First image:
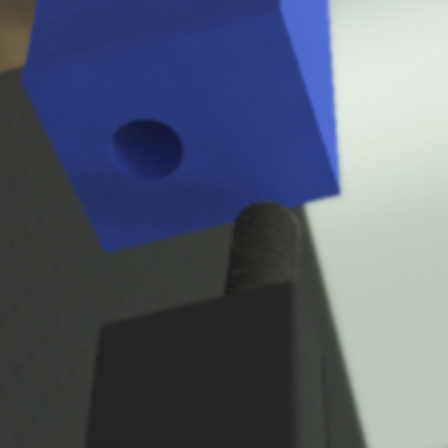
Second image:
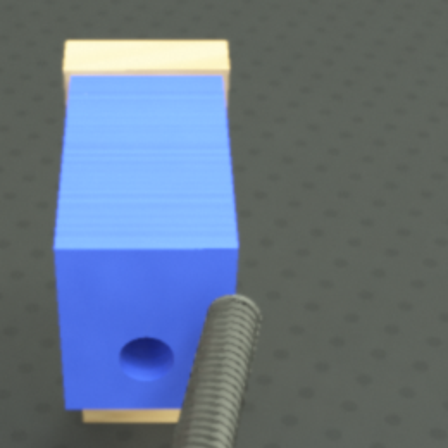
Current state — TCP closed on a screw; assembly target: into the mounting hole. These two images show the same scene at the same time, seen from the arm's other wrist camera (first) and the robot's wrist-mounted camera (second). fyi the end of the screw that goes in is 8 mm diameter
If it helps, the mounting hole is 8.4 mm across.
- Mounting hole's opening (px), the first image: [146, 150]
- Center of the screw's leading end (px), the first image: [266, 229]
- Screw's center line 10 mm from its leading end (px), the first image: [262, 272]
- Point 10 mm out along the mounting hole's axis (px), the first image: [141, 205]
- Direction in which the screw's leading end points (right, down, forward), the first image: [0.07, -0.59, 0.81]
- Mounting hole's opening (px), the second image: [146, 359]
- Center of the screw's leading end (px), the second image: [234, 315]
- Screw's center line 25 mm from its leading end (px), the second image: [205, 434]
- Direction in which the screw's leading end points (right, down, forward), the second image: [0.19, -0.72, 0.66]
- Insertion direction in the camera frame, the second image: [0.00, -0.74, 0.68]
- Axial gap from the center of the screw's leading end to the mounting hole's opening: 3.3 mm
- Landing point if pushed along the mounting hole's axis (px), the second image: [232, 301]
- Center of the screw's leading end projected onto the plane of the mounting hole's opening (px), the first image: [266, 211]
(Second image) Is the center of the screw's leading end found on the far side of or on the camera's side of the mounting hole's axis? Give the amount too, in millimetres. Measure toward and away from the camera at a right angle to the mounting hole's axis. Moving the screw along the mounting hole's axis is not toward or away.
Camera's side, 9.8 mm
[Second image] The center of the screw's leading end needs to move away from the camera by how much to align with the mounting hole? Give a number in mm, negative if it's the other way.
9.8
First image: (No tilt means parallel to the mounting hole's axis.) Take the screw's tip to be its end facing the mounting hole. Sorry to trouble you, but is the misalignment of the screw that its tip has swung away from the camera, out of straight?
Yes
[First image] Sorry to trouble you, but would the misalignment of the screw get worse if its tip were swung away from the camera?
Yes
